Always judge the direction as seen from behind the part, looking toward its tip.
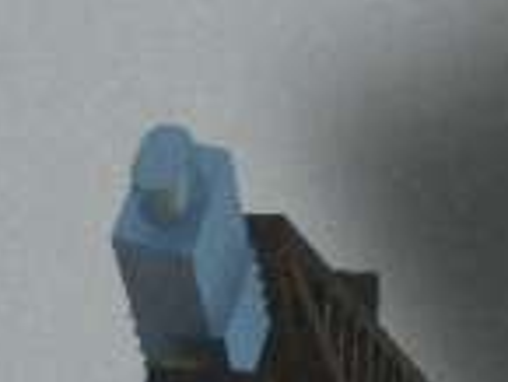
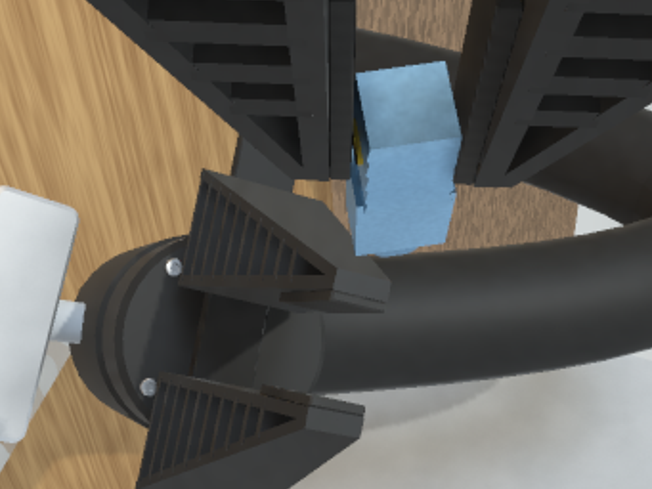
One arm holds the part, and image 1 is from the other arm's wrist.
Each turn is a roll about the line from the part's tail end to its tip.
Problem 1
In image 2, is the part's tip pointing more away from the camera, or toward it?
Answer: away
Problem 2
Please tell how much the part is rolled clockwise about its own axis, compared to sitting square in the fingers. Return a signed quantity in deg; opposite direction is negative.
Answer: -11
